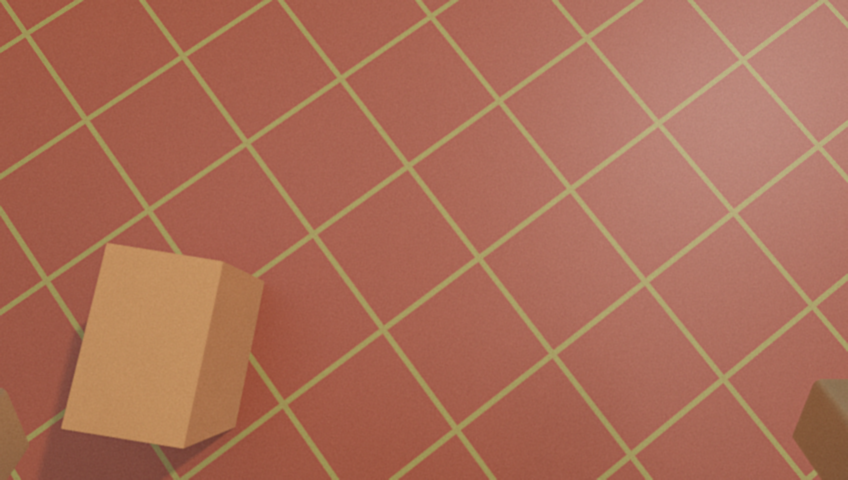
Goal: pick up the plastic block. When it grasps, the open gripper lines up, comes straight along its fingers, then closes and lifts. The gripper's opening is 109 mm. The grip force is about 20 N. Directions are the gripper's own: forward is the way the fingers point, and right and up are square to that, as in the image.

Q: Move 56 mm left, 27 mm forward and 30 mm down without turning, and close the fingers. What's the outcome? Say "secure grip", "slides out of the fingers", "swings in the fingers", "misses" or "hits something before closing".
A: slides out of the fingers

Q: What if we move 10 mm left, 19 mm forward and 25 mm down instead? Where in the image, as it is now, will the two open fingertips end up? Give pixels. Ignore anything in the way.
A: [61, 441] and [656, 434]
